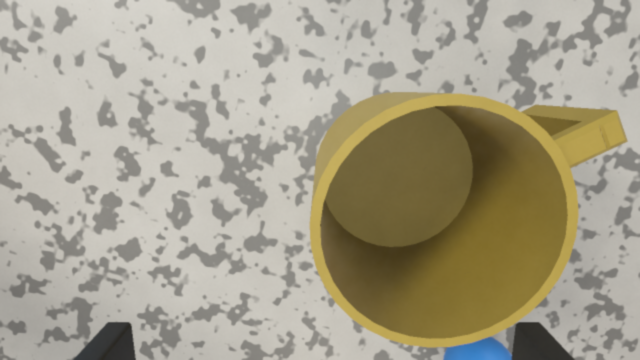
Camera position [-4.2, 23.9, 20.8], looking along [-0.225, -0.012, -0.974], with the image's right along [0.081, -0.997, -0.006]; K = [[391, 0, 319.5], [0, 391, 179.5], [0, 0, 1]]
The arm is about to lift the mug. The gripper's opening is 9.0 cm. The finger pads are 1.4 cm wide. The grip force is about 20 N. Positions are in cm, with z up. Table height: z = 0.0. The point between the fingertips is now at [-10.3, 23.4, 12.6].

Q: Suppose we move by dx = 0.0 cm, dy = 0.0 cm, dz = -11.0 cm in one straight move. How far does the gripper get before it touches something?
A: All the way

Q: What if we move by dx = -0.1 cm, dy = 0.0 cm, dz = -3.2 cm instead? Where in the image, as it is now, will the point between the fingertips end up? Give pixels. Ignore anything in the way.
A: [322, 289]

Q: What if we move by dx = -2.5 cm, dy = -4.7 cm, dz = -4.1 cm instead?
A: [446, 347]

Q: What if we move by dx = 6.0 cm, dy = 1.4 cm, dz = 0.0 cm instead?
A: [280, 91]
